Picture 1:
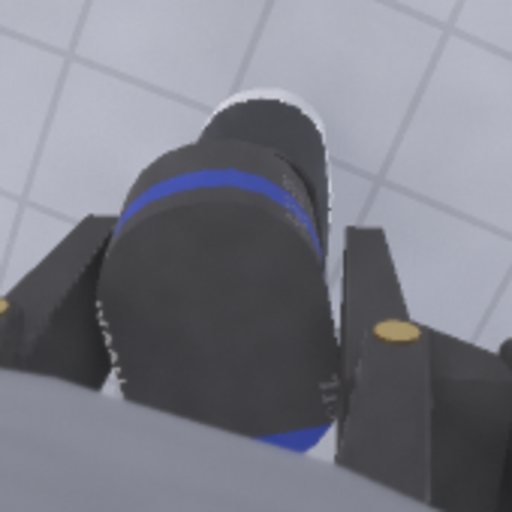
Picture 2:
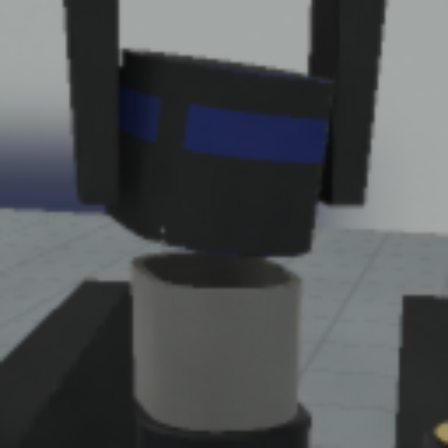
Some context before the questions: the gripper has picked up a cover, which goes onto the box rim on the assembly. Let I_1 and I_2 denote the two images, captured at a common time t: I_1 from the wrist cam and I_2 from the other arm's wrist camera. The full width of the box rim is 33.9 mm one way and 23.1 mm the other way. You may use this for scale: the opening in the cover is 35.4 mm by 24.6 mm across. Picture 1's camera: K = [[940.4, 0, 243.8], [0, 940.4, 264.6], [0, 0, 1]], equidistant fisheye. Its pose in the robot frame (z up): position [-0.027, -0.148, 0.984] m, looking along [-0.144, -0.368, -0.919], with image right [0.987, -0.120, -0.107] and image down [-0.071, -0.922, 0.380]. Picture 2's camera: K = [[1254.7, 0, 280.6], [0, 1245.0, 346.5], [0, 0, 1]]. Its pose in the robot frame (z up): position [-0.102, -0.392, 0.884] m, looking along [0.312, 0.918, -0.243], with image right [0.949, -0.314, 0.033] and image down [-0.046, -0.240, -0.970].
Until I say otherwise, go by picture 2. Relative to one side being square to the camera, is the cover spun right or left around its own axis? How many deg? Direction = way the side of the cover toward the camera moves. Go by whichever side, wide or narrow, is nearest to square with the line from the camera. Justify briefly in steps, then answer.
Across its leading end, its midline runs from [119, 225] to [287, 236]
Square to the camera, that would run from [116, 219] to [294, 242]
So it's rolled about 21° right
So: right, 21°
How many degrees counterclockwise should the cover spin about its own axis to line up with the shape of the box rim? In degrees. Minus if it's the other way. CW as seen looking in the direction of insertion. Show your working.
Across its leading end, its midline runs from [119, 225] to [287, 236]
Matched to the box rim, that would run from [117, 223] to [290, 237]
So it's rolled about 5° counterclockwise
So: -5
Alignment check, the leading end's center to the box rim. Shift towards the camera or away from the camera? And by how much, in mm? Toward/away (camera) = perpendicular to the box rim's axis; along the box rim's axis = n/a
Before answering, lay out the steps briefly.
Picture 2: leading end at [206, 230], box rim at [214, 269]
Picture 1: leading end at [226, 264], box rim at [233, 294]
Let g be the gap along the axis, d the offset away from picture 2's camera, and s the offset to the right in picture 2
s ≈ -1.4 mm
In picture 2 it looks 6.2 mm out along the axis: 0.98 g + 0.18 d = 6.2
In picture 1 it looks -4.2 mm out along the axis: 0.43 g - 0.9 d - 0.1 s = -4.2
Solving: g = 5.0 mm, d = 7.2 mm
So: towards, 7.2 mm
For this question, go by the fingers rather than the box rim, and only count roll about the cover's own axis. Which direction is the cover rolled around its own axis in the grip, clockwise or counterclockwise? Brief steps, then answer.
Across its leading end, its midline runs from [119, 225] to [287, 236]
Square in the fingers, that would run from [115, 221] to [293, 239]
So it's rolled about 13° counterclockwise
So: counterclockwise
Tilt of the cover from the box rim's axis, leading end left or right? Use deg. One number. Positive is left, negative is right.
6
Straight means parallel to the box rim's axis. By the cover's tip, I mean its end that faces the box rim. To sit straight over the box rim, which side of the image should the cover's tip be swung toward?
Right
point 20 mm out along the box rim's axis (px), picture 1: [216, 353]
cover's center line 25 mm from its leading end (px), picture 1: [222, 343]
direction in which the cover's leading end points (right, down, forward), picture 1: [0.01, -0.41, 0.91]
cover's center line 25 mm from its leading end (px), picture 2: [225, 72]
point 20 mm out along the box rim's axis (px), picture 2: [216, 140]
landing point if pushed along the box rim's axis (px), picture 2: [205, 261]
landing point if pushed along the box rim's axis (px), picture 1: [230, 252]
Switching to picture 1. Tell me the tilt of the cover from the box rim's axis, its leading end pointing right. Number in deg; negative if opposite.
-6
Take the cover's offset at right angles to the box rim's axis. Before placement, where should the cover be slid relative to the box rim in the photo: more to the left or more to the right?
It should be slid more to the right.
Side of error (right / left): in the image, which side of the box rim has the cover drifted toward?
Left
